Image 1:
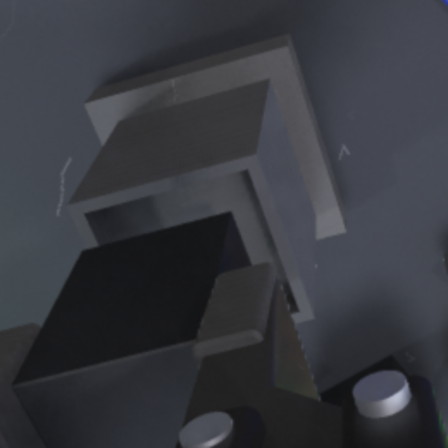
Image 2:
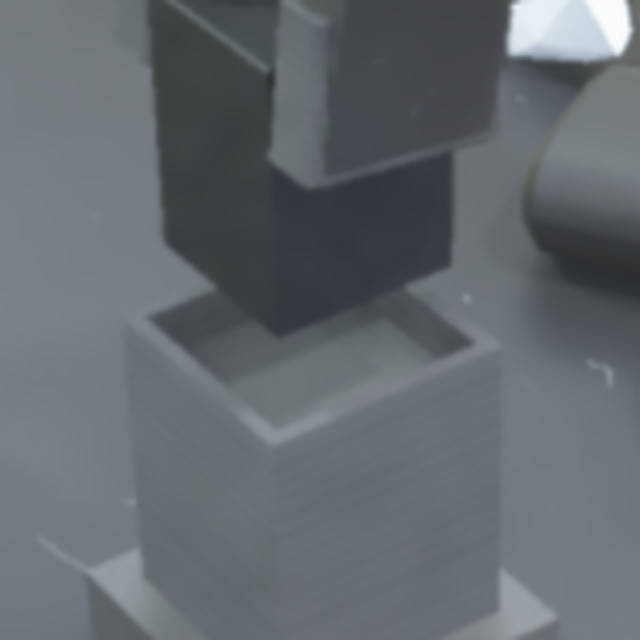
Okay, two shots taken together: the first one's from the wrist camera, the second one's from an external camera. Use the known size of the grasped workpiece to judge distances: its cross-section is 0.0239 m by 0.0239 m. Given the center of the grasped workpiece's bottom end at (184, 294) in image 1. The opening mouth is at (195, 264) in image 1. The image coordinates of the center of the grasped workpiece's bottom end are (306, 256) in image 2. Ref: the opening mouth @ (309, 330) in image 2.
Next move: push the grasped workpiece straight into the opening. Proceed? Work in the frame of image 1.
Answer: Yes. It's lined up and straight, so slide it straight in.
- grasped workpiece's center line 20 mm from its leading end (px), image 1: (163, 370)
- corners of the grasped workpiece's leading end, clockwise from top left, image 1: (82, 249), (231, 209), (280, 337), (141, 372)
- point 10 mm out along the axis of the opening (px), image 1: (186, 295)
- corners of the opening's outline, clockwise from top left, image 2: (145, 317), (339, 237), (477, 343), (276, 430)
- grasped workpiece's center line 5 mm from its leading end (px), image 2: (305, 220)
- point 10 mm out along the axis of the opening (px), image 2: (306, 258)
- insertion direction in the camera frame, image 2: [0.07, 0.76, 0.65]
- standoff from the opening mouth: 10.0 mm
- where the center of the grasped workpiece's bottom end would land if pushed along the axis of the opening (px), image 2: (309, 328)
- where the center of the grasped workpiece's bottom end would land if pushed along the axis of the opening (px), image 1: (192, 263)
